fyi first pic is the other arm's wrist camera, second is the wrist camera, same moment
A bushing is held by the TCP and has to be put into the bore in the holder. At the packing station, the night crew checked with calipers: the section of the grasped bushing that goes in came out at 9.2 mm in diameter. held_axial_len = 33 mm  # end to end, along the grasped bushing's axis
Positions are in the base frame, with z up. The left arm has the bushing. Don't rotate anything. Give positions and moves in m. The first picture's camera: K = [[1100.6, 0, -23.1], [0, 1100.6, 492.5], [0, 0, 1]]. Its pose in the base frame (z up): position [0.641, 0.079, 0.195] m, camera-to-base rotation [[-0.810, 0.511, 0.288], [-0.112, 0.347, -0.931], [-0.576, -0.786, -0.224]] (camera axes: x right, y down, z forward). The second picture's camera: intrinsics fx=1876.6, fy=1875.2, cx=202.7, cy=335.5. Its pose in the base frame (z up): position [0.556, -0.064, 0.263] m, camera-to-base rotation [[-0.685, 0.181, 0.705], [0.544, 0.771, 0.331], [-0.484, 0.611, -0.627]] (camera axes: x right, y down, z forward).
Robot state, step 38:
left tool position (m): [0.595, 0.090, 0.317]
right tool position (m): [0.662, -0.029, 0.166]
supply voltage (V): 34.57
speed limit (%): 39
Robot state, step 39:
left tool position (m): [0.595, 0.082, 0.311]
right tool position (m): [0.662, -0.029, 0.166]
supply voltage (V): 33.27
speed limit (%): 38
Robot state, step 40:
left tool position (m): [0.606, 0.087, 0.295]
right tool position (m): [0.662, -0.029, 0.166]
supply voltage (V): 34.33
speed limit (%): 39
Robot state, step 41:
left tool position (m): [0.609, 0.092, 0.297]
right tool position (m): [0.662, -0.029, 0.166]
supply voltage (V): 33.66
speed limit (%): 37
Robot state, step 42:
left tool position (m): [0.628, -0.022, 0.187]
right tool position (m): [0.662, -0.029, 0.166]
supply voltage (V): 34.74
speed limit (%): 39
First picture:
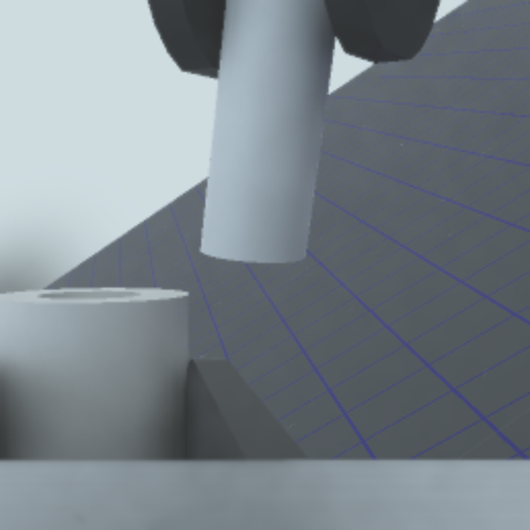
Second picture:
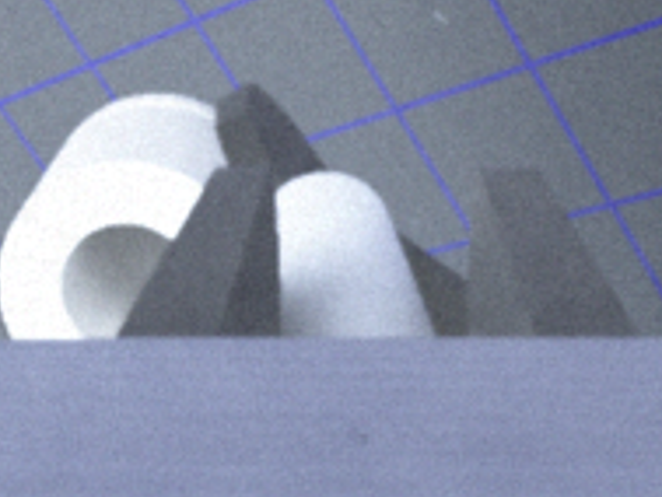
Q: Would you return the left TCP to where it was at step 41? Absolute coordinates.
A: [0.609, 0.092, 0.297]
